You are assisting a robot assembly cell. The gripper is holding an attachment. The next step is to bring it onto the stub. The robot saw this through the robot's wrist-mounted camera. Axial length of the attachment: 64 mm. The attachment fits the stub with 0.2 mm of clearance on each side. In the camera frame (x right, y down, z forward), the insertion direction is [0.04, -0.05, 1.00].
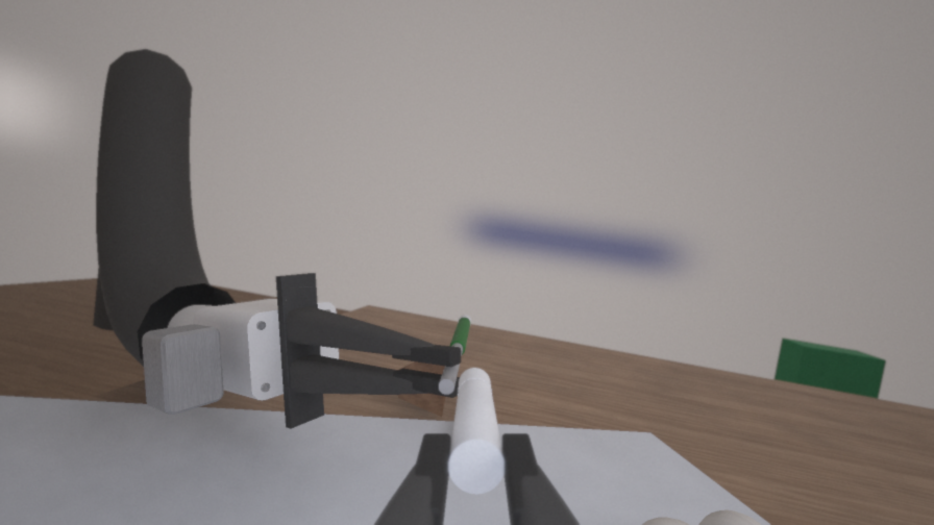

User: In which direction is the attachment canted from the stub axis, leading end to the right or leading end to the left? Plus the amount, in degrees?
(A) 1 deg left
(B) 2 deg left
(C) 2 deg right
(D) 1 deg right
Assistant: B
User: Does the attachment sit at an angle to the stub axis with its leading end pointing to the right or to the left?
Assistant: Left
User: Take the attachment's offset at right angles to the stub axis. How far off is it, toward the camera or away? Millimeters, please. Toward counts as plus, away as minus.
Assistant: +5 mm
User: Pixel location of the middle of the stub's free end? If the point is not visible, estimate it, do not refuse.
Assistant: x=446, y=386
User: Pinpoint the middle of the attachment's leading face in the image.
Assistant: x=474, y=383
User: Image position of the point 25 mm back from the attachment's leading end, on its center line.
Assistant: x=475, y=407
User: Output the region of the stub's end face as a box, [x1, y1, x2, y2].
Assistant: [438, 379, 454, 394]
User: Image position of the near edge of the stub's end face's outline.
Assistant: x=447, y=379
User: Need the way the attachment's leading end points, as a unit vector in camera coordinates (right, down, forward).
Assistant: [0.01, -0.06, 1.00]
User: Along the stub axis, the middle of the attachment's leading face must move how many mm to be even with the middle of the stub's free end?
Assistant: 3 mm
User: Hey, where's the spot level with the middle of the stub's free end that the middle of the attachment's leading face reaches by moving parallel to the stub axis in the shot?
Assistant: x=474, y=380
